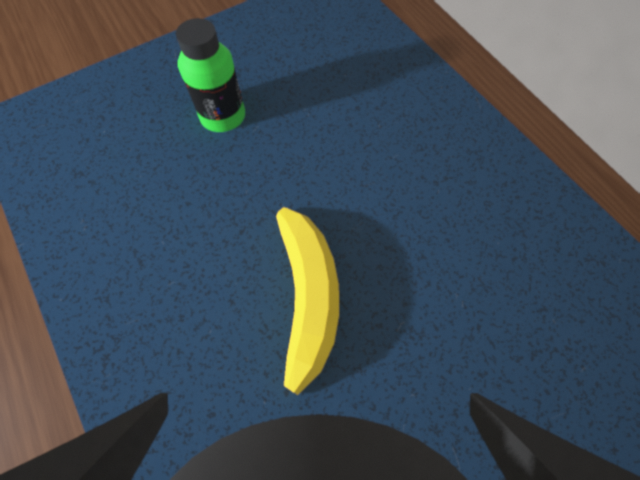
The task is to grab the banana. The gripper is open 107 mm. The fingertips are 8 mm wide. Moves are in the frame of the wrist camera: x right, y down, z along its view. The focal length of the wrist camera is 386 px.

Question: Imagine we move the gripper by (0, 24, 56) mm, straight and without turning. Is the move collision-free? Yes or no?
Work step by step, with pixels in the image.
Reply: Path of the gripper's tip: (319, 402) to (319, 404)
Height above the table: 127 mm to 67 mm
Nothing is in the way.
Answer: Yes

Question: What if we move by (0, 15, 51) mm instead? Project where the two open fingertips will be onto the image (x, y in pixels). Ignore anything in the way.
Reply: (209, 390) and (429, 390)

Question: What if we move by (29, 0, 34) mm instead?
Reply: (263, 370) and (504, 370)

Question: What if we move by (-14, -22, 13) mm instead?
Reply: (144, 332) and (420, 332)

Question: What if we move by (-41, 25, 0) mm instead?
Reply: (52, 473) and (354, 473)
